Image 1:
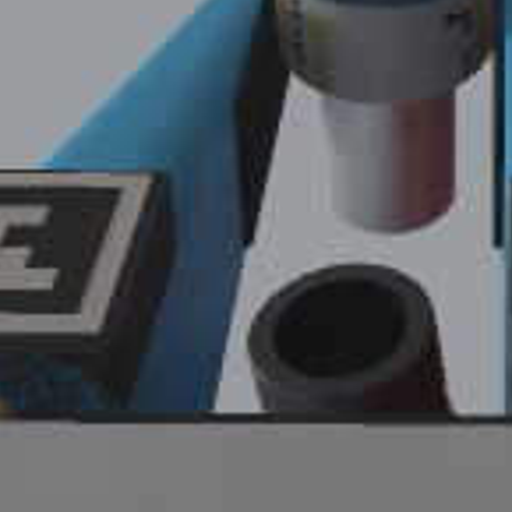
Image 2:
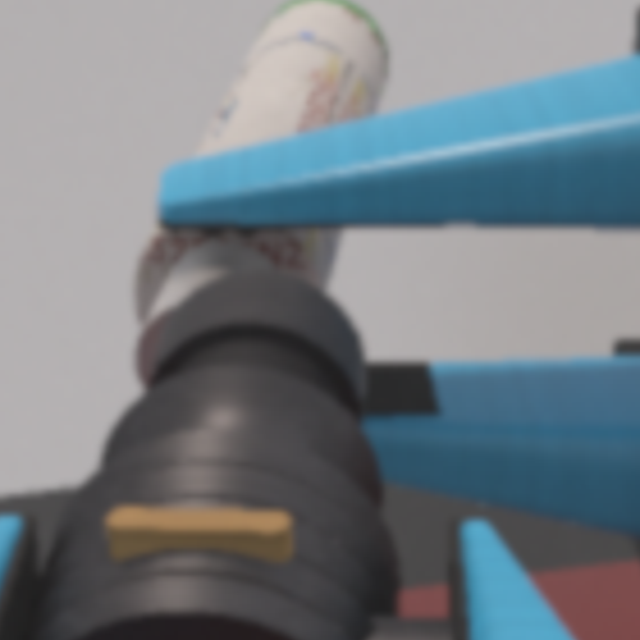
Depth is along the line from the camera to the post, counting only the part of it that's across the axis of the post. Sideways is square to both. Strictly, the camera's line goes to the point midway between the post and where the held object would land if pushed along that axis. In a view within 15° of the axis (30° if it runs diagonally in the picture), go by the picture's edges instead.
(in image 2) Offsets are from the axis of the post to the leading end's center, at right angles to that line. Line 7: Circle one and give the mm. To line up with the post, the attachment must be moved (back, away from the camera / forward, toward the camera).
Back, away from the camera, 7.3 mm

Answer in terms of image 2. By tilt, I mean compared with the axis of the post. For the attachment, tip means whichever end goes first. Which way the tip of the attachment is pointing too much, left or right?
It points too much to the left.

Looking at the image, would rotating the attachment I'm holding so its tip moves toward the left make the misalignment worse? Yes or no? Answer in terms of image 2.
Yes

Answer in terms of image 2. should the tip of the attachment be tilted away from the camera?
yes

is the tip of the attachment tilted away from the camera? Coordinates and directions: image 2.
no

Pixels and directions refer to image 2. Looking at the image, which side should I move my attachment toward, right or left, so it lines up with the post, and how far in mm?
Left, 5.4 mm

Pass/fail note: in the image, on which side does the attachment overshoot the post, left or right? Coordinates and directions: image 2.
Right

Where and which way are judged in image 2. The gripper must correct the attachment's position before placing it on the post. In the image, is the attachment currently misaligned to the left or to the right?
To the right
